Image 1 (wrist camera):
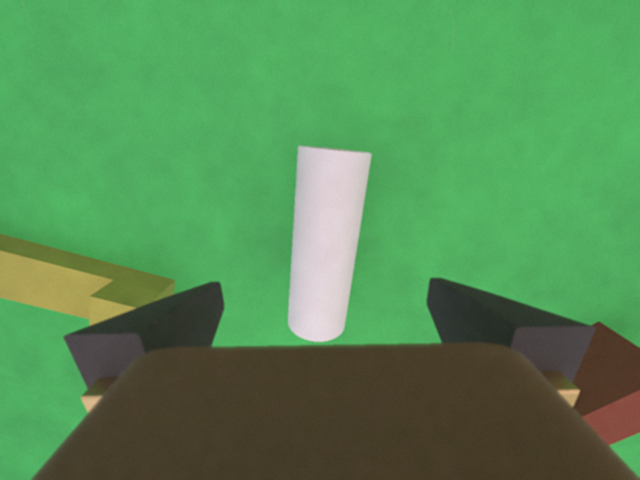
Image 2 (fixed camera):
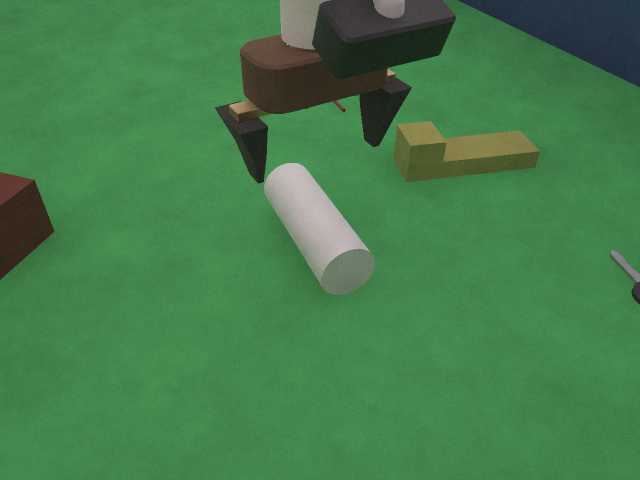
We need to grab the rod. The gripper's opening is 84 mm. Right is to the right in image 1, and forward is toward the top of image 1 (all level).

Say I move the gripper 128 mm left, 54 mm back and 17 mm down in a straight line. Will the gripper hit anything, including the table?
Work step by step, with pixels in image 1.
Path of the gripper's tip: [324, 292] to [91, 359]
Height above the table: 75 mm to 58 mm
Nothing is in the way.
Answer: No
